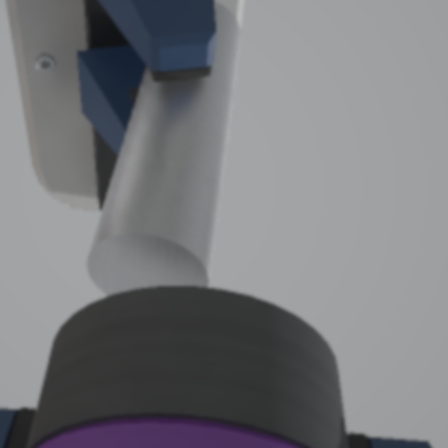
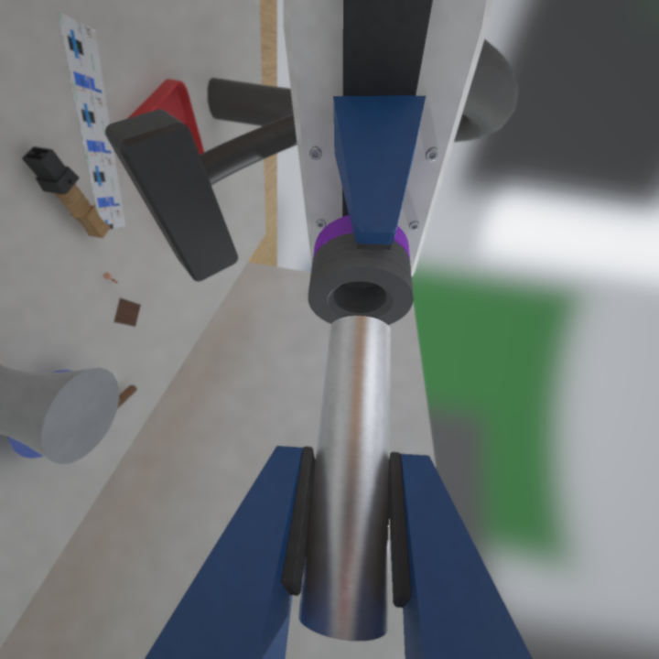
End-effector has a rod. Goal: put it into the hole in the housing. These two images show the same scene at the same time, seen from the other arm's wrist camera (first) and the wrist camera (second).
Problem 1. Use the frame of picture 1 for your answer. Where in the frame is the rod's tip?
[147, 275]

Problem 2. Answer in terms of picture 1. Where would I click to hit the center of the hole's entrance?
[191, 374]

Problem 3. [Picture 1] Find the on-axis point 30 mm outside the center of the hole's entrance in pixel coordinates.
[201, 205]

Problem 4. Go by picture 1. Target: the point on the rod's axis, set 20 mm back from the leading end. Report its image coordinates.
[168, 178]

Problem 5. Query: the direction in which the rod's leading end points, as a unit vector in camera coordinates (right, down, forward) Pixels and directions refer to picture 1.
[-0.17, 0.69, -0.70]

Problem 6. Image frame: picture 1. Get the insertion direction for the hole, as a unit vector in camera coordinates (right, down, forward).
[-0.10, 0.68, -0.73]

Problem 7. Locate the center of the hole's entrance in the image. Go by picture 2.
[359, 302]

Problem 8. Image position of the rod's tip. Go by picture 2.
[359, 330]

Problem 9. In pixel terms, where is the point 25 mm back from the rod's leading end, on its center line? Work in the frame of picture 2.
[354, 418]

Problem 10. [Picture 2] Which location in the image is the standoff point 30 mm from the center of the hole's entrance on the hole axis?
[357, 387]

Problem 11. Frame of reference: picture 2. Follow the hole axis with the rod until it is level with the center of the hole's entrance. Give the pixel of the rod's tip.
[360, 289]

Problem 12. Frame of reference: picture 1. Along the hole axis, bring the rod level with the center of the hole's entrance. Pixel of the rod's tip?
[134, 370]

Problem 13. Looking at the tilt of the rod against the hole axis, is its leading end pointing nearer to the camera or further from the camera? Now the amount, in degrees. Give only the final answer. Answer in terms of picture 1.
2 deg further

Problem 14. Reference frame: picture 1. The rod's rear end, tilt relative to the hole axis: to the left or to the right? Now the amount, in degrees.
4 deg right

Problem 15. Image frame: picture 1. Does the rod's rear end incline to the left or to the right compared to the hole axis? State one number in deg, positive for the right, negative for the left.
4

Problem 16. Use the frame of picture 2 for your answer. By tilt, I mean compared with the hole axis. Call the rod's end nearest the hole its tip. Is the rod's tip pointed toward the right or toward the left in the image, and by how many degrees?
Toward the right, 2°

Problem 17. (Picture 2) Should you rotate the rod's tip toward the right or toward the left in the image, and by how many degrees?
Toward the left, 2°

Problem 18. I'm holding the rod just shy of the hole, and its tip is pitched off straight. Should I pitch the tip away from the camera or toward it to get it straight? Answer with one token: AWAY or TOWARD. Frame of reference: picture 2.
AWAY

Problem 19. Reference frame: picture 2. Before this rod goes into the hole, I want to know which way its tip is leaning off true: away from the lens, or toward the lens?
Toward the lens
